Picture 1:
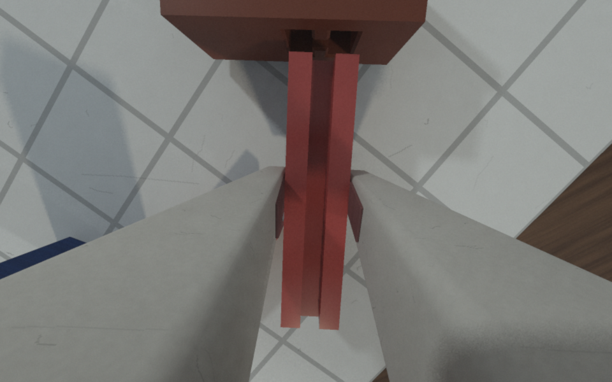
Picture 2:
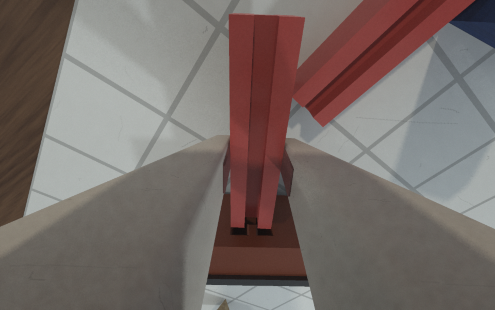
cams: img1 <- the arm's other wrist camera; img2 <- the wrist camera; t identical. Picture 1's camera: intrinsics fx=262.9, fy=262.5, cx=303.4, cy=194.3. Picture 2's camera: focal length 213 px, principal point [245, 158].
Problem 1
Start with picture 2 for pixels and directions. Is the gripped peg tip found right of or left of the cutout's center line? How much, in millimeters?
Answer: Left, 0.8 mm
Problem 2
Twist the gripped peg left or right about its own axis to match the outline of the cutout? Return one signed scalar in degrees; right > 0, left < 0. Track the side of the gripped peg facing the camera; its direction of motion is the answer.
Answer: +1.7
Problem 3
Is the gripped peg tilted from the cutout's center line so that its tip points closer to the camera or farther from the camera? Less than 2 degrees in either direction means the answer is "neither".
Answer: neither
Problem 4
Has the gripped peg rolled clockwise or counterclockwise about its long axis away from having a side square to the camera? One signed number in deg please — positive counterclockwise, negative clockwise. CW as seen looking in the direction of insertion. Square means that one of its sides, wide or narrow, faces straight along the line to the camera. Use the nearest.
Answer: +2.7
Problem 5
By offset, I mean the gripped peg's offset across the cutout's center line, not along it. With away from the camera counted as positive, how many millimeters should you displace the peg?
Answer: 1.5 mm
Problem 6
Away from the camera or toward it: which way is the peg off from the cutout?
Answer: toward
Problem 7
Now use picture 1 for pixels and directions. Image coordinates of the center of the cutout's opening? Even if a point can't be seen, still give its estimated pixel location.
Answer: [320, 45]
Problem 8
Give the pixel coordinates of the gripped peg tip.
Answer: [322, 63]
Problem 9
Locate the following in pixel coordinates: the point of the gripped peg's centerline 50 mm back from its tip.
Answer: [314, 206]
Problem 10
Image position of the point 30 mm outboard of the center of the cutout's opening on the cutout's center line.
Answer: [315, 135]
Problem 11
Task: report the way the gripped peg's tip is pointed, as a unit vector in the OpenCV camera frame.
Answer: [0.04, -0.98, -0.18]
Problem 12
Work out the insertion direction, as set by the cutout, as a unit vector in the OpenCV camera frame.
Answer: [0.04, -0.98, -0.19]
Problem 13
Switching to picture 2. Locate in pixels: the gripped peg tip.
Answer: [251, 212]
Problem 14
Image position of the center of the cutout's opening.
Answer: [252, 217]
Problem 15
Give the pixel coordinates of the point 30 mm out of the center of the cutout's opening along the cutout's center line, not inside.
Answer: [255, 178]
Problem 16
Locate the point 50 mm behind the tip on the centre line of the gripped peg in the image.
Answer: [256, 135]
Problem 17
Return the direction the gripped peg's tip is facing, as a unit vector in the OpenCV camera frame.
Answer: [-0.03, 0.82, 0.57]
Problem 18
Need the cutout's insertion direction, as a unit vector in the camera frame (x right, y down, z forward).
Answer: [-0.03, 0.82, 0.57]
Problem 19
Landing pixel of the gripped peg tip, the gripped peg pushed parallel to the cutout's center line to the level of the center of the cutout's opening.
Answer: [250, 219]
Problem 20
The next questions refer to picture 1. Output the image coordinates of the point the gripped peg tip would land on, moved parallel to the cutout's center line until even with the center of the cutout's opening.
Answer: [323, 44]
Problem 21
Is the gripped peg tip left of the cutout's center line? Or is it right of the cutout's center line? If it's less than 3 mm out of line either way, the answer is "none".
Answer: none
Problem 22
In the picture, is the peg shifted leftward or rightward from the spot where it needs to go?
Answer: It's shifted rightward.
